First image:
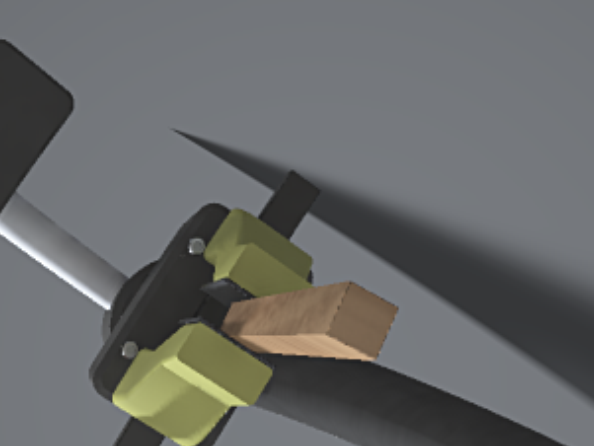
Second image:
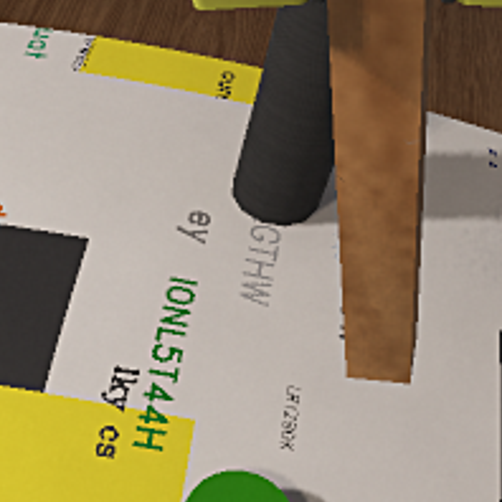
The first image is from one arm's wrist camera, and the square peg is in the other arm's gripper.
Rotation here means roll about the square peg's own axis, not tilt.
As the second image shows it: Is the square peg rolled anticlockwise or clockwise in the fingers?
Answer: Clockwise

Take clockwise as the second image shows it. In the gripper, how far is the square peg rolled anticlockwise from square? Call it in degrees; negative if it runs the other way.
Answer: -7
